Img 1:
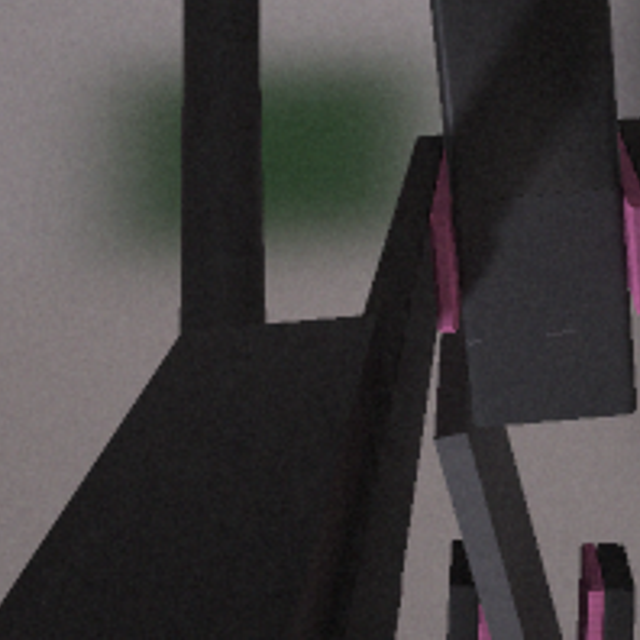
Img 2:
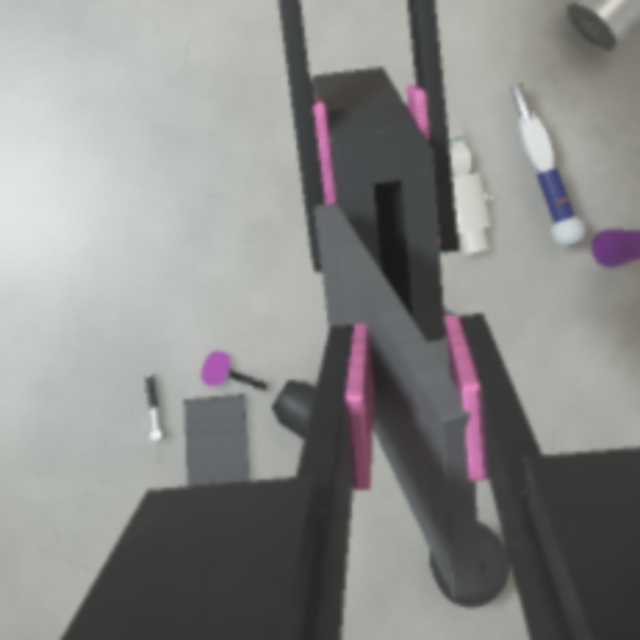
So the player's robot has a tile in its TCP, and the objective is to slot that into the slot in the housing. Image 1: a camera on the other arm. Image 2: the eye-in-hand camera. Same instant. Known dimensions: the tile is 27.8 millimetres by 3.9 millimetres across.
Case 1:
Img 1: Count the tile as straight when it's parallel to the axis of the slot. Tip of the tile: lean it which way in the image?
Right

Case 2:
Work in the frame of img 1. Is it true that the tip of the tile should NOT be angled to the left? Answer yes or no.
yes

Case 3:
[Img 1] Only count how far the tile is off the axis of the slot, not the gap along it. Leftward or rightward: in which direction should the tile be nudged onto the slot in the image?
Rightward
